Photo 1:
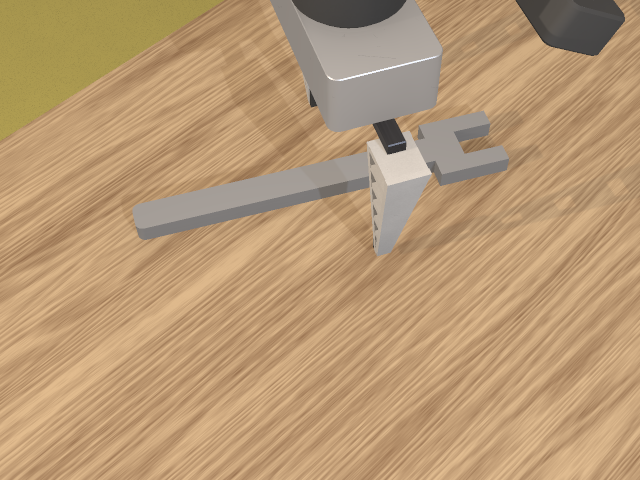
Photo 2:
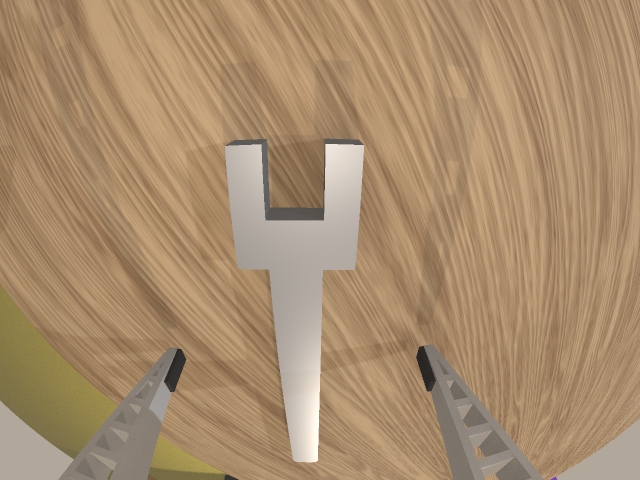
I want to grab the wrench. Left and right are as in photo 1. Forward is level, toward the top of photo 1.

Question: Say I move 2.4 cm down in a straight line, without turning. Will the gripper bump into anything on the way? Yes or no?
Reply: Yes
